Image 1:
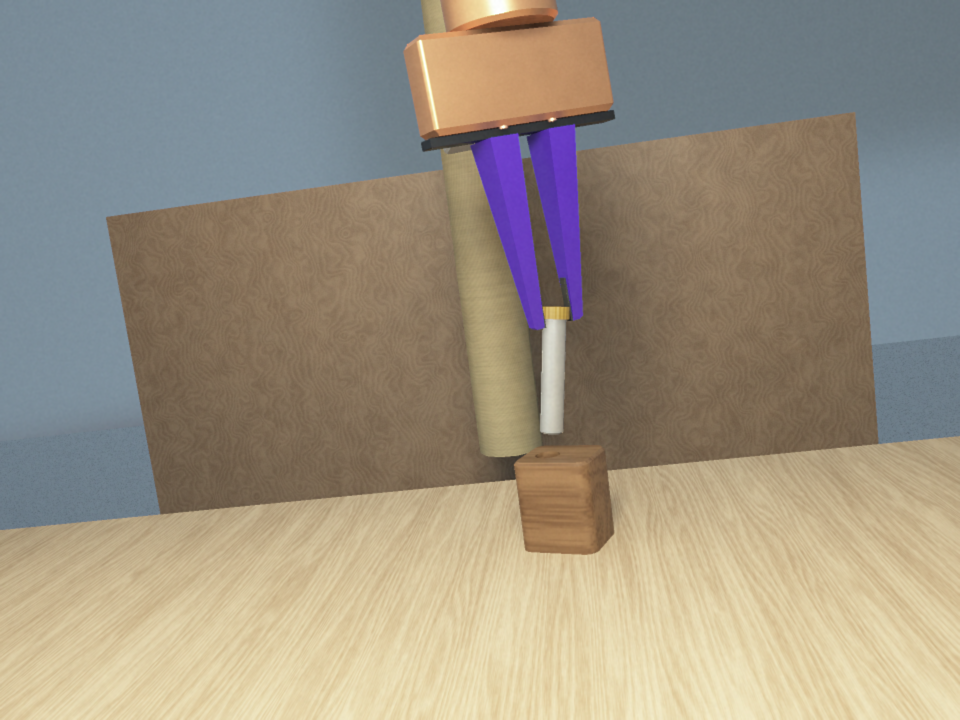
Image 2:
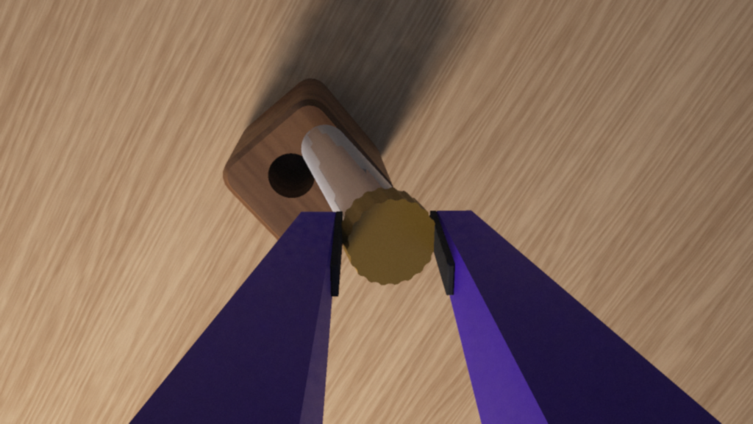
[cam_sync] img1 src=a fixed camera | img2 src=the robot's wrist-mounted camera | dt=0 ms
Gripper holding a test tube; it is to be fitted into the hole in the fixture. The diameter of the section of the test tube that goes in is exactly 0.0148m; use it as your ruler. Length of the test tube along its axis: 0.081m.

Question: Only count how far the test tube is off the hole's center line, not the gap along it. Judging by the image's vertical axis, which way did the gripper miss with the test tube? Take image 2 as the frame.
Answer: Up
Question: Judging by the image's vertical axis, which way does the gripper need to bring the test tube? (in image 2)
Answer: Down
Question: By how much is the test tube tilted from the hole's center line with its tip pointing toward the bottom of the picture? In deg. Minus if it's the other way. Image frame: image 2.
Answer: -1
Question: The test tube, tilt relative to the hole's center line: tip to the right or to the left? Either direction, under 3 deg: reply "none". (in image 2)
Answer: left
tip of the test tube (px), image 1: [551, 432]
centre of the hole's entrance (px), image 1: [547, 454]
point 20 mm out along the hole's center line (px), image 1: [543, 423]
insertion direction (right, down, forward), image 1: [0.13, 0.98, 0.13]
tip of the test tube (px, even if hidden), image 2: [324, 147]
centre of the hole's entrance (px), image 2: [291, 175]
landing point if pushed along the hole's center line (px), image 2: [323, 140]
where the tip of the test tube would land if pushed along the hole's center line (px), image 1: [553, 447]
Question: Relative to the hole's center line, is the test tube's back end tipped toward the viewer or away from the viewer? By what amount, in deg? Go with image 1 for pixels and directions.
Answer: away, 4 deg
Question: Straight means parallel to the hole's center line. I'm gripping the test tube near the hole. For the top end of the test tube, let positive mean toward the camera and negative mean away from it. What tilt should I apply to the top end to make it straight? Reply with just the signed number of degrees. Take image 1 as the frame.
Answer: 4
